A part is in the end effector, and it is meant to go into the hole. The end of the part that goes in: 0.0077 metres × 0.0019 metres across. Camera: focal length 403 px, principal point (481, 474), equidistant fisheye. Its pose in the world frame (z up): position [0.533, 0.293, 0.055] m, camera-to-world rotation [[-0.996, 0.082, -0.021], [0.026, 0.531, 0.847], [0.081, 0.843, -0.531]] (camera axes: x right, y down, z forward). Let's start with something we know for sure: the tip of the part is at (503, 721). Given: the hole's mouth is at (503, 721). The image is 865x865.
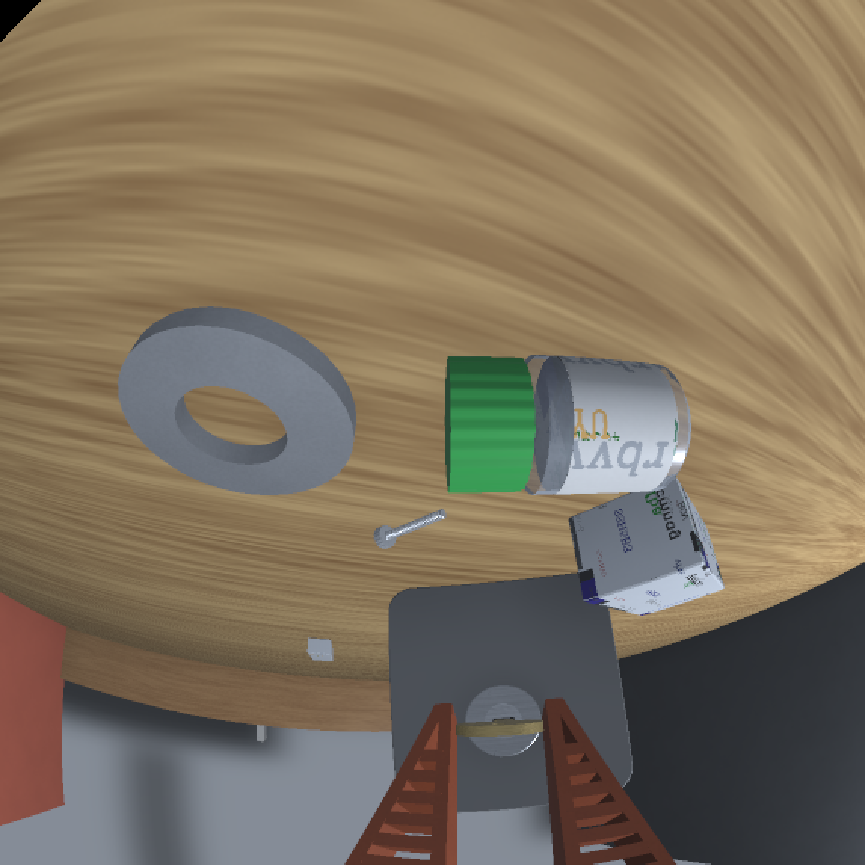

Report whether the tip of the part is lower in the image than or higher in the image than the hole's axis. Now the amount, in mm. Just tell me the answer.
0.1 mm lower

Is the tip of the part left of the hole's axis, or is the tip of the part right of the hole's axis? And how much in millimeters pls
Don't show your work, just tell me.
0.1 mm left

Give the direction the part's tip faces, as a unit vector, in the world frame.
[-0.05, 1.00, 0.01]

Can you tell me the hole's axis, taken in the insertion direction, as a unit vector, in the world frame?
[-0.01, 1.00, 0.00]

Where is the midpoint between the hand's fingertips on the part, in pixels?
(499, 712)

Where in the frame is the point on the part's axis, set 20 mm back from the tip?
(501, 724)

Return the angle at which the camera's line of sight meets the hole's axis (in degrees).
3

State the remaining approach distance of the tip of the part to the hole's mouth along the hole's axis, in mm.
Hard to tell from nearly end-on: about 0 to 3 mm. A look from the side would settle it.

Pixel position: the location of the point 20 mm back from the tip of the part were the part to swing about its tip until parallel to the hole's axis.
(503, 724)

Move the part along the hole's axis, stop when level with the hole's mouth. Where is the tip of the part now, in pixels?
(503, 721)

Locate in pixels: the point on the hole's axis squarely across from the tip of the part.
(503, 721)
